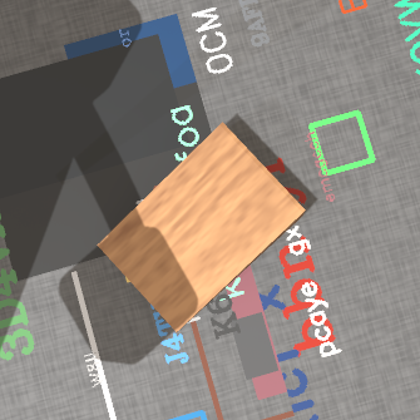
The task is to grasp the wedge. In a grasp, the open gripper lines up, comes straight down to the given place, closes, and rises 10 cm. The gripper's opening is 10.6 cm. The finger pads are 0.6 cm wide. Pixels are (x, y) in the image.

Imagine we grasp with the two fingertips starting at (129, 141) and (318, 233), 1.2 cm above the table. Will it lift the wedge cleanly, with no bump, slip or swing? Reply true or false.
true
